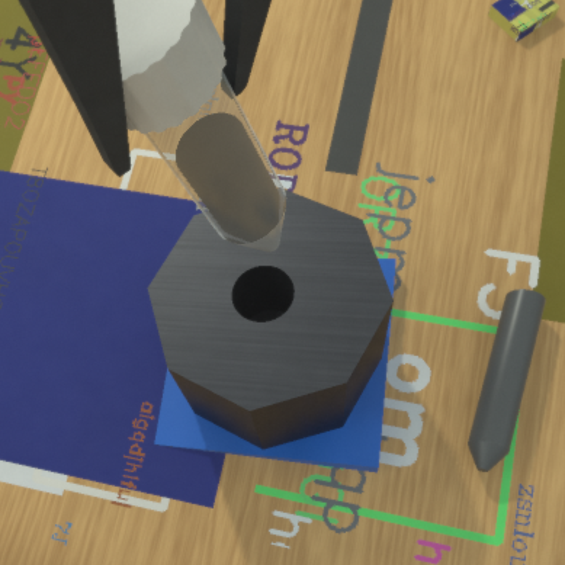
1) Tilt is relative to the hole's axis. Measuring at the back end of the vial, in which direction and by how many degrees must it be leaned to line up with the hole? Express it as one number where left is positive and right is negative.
-14°

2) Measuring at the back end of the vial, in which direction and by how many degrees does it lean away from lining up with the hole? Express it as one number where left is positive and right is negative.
+14°

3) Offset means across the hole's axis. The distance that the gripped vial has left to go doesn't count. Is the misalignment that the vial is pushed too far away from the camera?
No

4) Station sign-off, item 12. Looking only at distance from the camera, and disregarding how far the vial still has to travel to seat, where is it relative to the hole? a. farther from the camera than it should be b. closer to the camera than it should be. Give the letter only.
b

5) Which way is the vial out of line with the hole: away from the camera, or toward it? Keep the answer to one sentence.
It is out of line toward the camera.

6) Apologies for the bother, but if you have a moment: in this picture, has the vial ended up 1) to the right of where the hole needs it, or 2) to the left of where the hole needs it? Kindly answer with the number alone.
1

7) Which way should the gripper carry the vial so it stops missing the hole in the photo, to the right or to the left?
It should carry it to the left.

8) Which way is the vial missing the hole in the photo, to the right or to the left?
It's missing it to the right.

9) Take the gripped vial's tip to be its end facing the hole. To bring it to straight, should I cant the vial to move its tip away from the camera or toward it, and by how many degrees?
Tip away from the camera, 2°

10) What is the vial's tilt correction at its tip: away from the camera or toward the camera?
The tip needs 2° away from the camera.

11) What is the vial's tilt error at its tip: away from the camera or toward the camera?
The tip is off by 2° toward the camera.
